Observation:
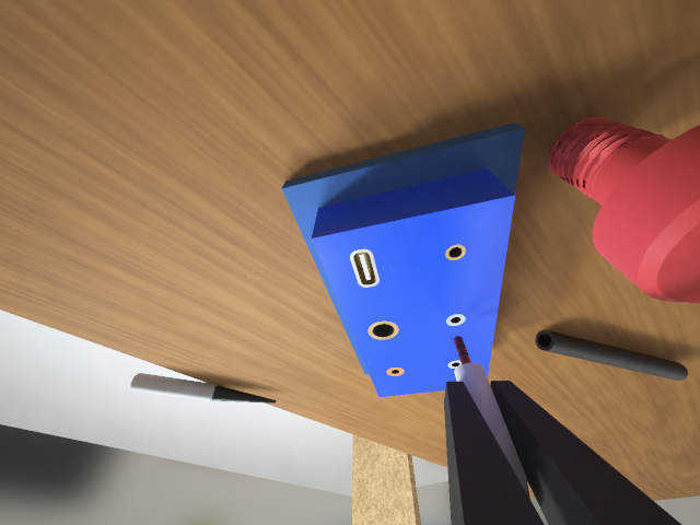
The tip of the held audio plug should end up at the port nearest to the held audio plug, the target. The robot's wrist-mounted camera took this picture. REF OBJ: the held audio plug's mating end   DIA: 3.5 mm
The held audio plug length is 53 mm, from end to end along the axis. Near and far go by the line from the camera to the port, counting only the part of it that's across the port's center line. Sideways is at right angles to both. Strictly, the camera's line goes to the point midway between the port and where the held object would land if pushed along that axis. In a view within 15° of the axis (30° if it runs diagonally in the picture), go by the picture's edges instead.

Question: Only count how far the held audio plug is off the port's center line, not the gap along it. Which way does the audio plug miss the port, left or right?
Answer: left
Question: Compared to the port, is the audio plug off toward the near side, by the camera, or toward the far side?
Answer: Toward the far side, 3 mm.
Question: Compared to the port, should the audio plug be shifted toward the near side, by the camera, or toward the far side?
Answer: Toward the near side, 3 mm.
